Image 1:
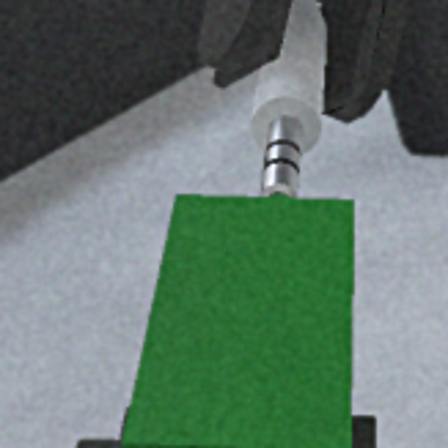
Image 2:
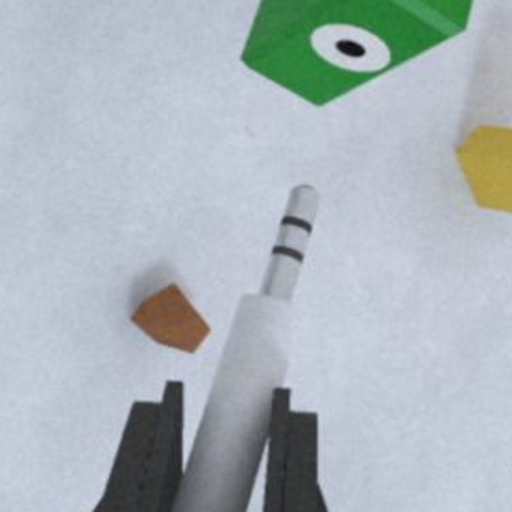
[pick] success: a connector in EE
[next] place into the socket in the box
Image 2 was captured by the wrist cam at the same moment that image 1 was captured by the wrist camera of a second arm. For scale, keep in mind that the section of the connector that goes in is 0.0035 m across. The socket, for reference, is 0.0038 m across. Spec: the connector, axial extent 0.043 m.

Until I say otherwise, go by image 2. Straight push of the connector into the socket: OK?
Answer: Yes. It's lined up and straight, so guide it straight in.
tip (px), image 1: (278,202)
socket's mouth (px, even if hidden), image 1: (265,329)
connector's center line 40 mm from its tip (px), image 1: (297,17)
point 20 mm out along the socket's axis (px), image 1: (279,197)
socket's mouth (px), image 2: (350,48)
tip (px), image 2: (307,189)
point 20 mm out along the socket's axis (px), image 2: (305,197)
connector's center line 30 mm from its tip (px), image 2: (225,457)
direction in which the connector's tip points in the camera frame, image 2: [0.27, -0.87, 0.42]
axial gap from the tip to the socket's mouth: 19.1 mm
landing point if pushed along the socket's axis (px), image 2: (350,48)
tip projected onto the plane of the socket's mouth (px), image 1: (265,329)

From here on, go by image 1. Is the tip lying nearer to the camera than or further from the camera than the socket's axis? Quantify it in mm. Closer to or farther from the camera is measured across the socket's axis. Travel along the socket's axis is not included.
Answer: 0.0 mm
